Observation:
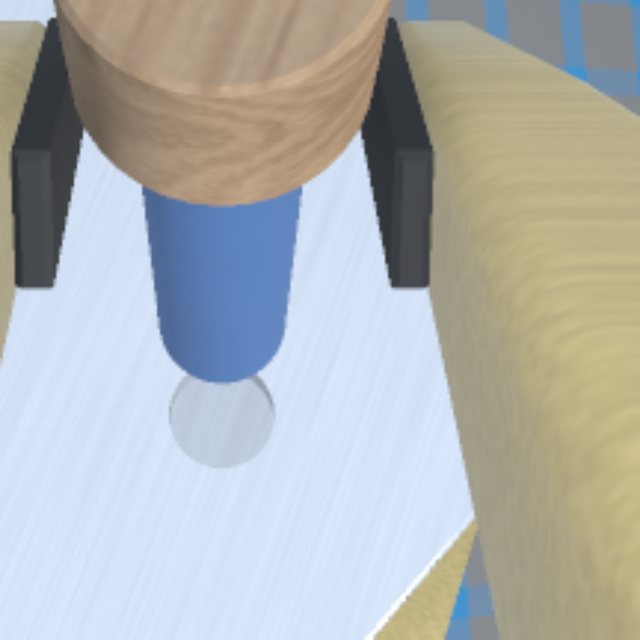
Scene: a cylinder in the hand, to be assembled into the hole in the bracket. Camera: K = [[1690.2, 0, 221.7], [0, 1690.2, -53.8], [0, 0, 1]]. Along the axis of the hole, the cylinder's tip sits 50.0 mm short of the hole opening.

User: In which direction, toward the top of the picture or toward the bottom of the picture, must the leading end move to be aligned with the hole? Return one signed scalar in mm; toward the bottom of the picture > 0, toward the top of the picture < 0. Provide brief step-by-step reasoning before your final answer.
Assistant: Leading end at [222, 322], hole at [221, 414]
Gap along the axis ≈ 50.0 mm
Pushed straight in, it lands at [222, 427]
Its miss has a component of 13.5 px toward the bottom of the picture
Scale that way ≈ 7.9 px/mm
Offset = 13.5 / 7.9 = 1.7 mm
Answer: -1.7

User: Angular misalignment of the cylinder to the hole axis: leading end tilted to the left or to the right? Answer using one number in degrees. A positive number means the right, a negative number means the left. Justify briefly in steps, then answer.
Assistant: Leading end at [222, 322]
50 mm back along its center line: [222, 143]
If it were straight, that would be at [222, 143]
The difference has a component of 0.0 px to the right
At about 13.16 px/mm, that's 0.0 / 13.16 = 0.0 mm
Its tail end leans asin(0.0 / 50) = 0° that way
Answer: 0
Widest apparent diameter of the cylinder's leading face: 110 px
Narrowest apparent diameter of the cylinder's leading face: 108 px
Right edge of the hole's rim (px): [274, 414]
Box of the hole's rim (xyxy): [168, 361, 274, 468]
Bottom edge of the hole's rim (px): [221, 468]
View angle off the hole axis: 12°
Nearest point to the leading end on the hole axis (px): [221, 305]
